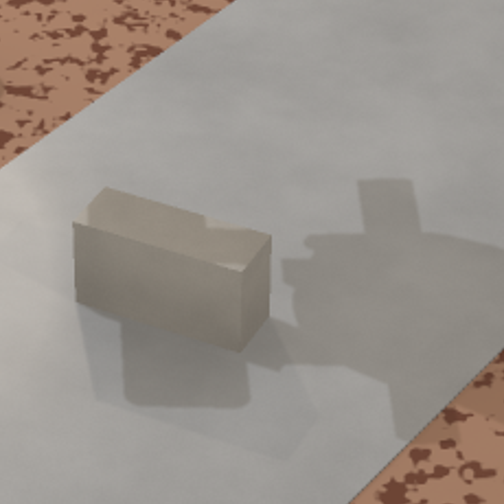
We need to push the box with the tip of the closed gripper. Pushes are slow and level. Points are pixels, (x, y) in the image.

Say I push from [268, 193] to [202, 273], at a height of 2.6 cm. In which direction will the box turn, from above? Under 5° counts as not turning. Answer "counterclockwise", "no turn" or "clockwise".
clockwise

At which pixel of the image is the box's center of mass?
[171, 269]

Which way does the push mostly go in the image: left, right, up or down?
down
